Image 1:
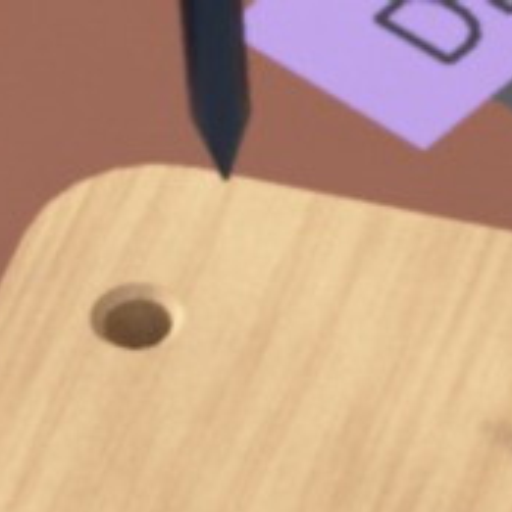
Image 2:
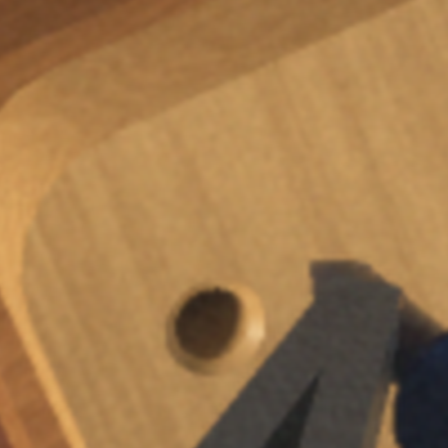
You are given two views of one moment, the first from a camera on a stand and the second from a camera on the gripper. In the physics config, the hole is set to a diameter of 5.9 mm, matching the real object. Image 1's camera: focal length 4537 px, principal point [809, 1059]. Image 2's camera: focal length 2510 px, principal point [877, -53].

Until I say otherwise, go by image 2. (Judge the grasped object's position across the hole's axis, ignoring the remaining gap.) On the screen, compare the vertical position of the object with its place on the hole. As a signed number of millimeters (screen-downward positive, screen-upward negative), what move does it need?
+7.8 mm

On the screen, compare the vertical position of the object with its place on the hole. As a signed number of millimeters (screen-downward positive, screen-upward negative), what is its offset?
-7.8 mm

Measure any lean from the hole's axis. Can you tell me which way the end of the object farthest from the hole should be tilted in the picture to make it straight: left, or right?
Left

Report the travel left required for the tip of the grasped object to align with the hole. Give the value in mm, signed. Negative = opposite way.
4.7

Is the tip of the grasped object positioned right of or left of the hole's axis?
right
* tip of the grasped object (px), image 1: [225, 178]
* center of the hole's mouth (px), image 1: [136, 316]
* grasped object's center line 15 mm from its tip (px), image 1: [214, 43]
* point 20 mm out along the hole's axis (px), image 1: [112, 140]
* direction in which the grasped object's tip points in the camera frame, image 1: [-0.05, 0.56, 0.83]
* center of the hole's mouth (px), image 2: [215, 327]
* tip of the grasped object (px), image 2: [313, 265]
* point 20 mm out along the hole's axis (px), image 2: [286, 410]
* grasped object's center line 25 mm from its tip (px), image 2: [433, 368]
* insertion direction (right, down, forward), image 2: [-0.48, -0.17, 0.86]
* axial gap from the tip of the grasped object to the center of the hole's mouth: 12.1 mm
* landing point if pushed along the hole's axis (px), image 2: [269, 223]
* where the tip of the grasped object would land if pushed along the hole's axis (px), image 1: [237, 282]
